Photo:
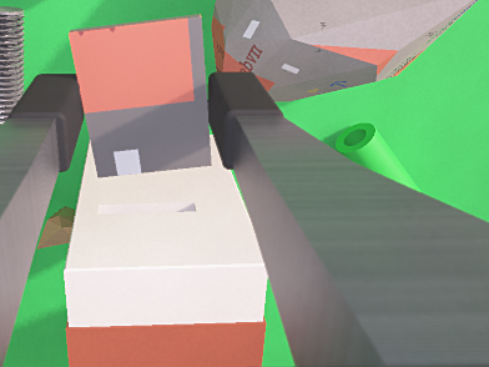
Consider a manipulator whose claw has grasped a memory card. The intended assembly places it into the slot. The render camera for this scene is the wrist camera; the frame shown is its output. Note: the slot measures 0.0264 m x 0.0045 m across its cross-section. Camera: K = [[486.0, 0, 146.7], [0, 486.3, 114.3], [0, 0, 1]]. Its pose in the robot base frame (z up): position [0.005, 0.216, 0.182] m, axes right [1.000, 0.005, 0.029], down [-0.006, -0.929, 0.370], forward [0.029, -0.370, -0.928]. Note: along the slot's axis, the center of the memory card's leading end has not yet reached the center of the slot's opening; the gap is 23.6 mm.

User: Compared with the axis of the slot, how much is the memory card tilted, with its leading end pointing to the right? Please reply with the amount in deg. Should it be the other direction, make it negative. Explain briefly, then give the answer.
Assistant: Leading end at (154, 169)
30 mm back along its center line: (135, 33)
If it were straight, that would be at (153, 28)
The difference has a component of 17.8 px to the left
At about 5.4 px/mm, that's 17.8 / 5.4 = 3.3 mm
Its back end leans asin(3.3 / 30) = 6° that way, so its leading end points to the right
Final answer: 6
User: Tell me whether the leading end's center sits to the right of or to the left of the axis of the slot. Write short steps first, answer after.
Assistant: Leading end at (154, 169), slot at (147, 208)
Gap along the axis ≈ 23.6 mm
Pushed straight in, it lands at (154, 261)
Its miss has a component of 7.3 px to the right
Scale that way ≈ 4.0 px/mm
Offset = 7.3 / 4.0 = 1.8 mm
Final answer: Right
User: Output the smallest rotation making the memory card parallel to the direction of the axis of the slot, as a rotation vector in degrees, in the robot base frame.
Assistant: [-6, 0, -6]
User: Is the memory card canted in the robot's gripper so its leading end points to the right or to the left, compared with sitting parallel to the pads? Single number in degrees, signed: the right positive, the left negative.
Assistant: 6
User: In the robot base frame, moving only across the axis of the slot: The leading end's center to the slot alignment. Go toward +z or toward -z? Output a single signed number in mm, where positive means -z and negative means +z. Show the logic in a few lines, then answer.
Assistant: Move to the right ≈ -1.8 mm, along [1.00, 0.01, 0.03]
Move away from the viewer ≈ 22.1 mm, along [0.03, 0.00, -1.00]
z: -1.8 × 0.03 + 22.1 × -1.0 = -22.2 mm
Final answer: 22.2
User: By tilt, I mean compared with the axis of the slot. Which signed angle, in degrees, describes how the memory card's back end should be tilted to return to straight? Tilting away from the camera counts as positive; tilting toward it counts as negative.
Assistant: +6°
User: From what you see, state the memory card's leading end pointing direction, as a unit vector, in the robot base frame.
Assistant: [0.13, -0.99, -0.10]
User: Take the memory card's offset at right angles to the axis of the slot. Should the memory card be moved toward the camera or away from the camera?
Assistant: away from the camera
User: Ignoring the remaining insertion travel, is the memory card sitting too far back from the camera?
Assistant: No.
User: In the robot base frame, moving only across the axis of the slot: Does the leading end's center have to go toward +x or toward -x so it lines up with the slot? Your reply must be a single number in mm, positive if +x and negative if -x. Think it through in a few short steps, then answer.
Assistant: Move to the right ≈ -1.8 mm, along [1.00, 0.01, 0.03]
Move away from the viewer ≈ 22.1 mm, along [0.03, 0.00, -1.00]
x: -1.8 × 1.0 + 22.1 × 0.03 = -1.1 mm
Final answer: -1.1
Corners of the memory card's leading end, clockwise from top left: (98, 172), (210, 160), (211, 166), (97, 178)
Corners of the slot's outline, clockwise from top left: (98, 204), (194, 202), (196, 211), (97, 214)
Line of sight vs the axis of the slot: 57°
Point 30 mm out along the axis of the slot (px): (145, 104)
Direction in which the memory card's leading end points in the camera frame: [0.12, 0.88, 0.46]
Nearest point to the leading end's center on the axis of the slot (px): (146, 128)
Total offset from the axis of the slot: 22.1 mm
